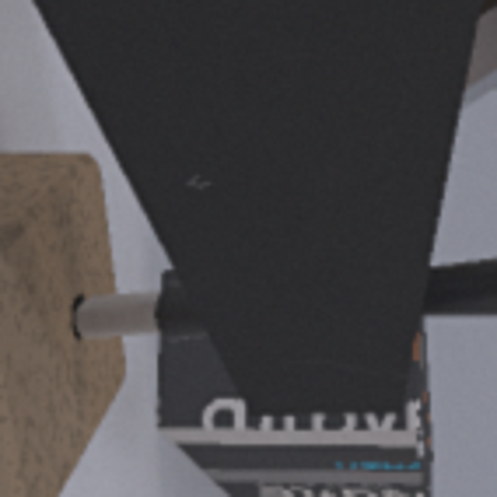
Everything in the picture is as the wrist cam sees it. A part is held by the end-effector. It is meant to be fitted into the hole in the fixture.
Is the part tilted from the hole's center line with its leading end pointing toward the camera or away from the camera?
Away
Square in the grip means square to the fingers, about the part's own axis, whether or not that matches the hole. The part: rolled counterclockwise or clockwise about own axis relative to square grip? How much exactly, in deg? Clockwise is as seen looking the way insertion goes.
Hard to tell from this view: probably between 45° clockwise and 14° clockwise. A closer look or another angle would help.
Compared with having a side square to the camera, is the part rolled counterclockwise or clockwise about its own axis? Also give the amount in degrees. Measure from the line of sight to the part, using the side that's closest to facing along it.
Unclear from this view: probably between 6° counterclockwise and 37° counterclockwise. A closer look or another angle would help.
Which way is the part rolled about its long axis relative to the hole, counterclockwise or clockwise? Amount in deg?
Hard to tell from this view: somewhere between 1° clockwise and 30° counterclockwise. I'd look again from closer, or from another side.
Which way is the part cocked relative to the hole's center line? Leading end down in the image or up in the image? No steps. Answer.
Down
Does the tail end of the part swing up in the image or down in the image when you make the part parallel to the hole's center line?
Down
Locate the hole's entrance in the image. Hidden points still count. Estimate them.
(79, 316)
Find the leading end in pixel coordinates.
(89, 317)
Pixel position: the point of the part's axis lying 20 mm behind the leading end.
(268, 303)
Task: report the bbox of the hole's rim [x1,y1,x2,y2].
[71, 294, 87, 339]
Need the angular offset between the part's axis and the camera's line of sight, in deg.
54°
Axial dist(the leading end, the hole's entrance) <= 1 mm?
Yes
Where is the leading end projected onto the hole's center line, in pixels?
(89, 316)
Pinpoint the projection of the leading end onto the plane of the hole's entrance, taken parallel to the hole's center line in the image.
(79, 317)
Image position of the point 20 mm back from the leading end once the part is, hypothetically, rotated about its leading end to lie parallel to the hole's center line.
(291, 318)
